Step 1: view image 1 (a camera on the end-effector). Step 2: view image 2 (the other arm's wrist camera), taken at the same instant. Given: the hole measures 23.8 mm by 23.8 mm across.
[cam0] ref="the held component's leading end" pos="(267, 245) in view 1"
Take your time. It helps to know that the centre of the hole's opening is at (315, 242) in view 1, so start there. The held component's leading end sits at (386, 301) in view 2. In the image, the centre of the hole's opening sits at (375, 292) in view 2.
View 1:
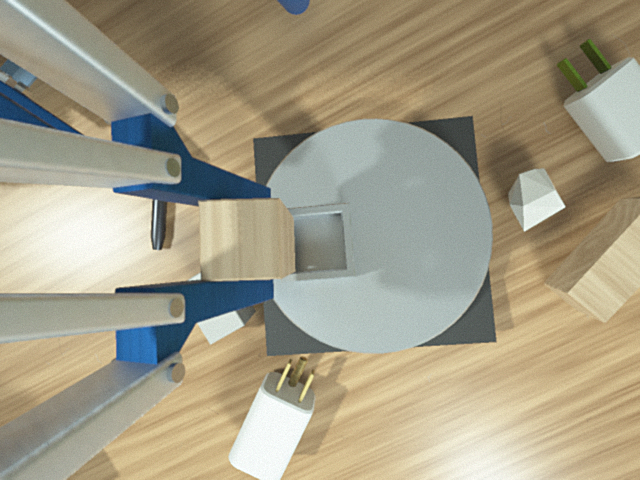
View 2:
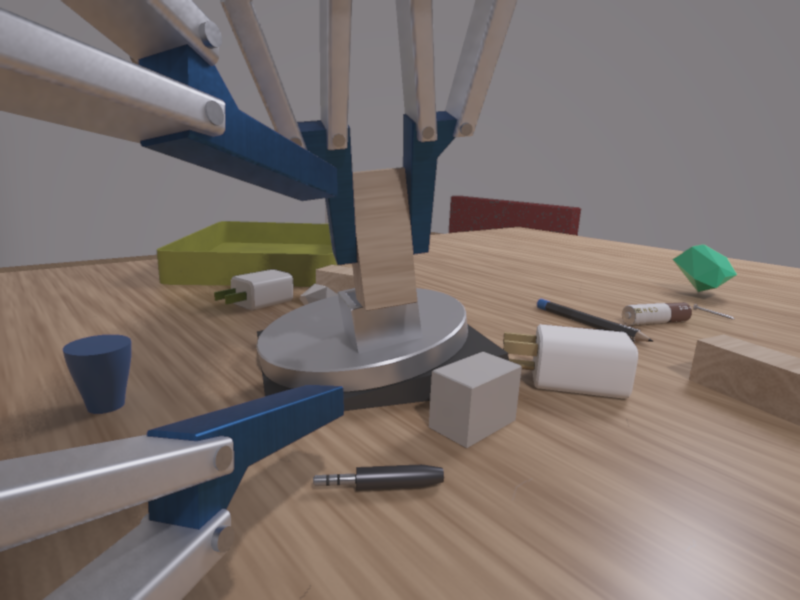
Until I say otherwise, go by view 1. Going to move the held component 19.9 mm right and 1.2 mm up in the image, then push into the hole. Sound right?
No. Tilt the held component's tail end 4° left and 3° up in the image, pivoting on its leading end. Twist it 3° counterclockwise, as seen from its tail end. Then make that move, and guide it straight in.
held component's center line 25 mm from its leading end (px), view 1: (258, 243)
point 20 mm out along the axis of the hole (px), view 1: (310, 238)
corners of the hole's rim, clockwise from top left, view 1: (285, 217), (340, 212), (345, 268), (289, 272)
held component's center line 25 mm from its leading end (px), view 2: (379, 245)
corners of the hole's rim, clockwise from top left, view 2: (346, 292), (391, 282), (406, 293), (357, 305)
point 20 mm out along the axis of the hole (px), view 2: (368, 252)
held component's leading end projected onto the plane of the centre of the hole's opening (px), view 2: (386, 304)
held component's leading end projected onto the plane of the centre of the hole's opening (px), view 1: (268, 245)
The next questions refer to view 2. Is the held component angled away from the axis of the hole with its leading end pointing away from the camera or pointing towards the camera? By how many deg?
5° towards
